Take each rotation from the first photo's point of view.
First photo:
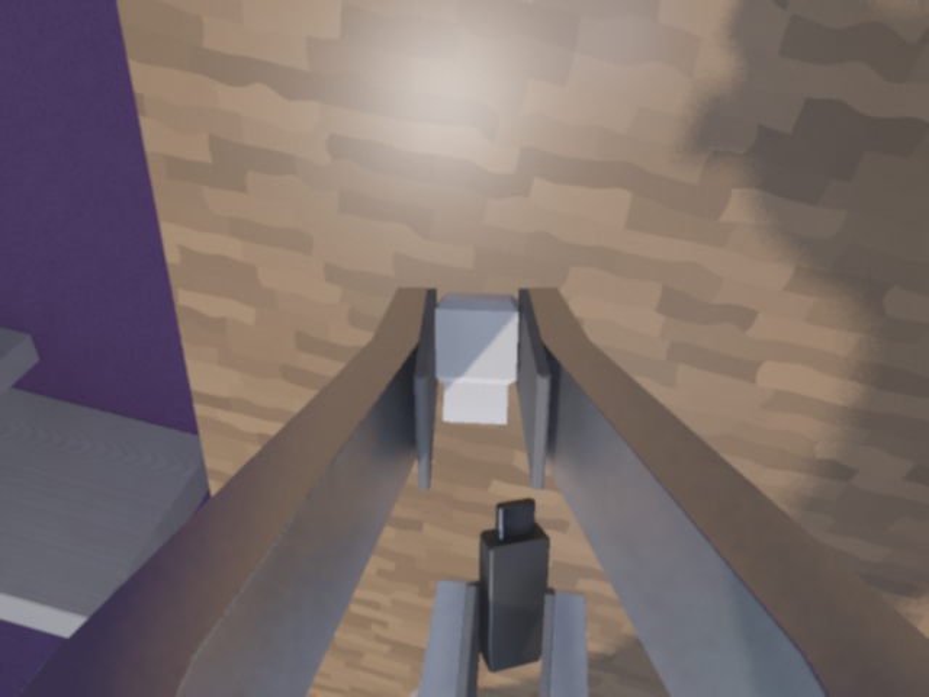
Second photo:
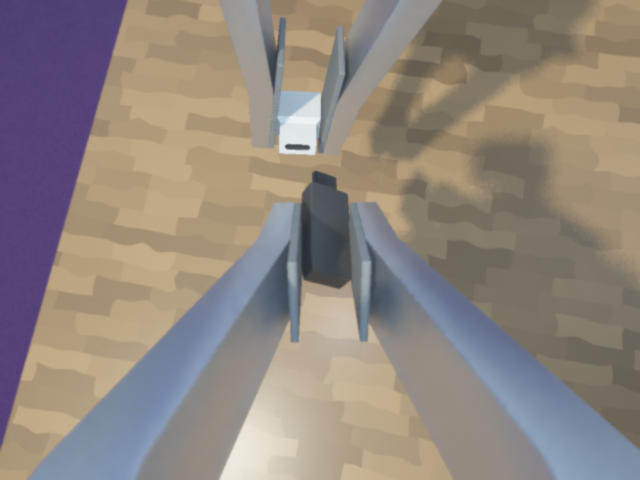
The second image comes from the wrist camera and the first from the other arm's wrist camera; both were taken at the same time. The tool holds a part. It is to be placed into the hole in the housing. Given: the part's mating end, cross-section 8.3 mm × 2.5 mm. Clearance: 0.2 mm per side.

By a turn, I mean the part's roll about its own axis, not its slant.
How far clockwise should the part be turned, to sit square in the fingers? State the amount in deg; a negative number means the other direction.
28
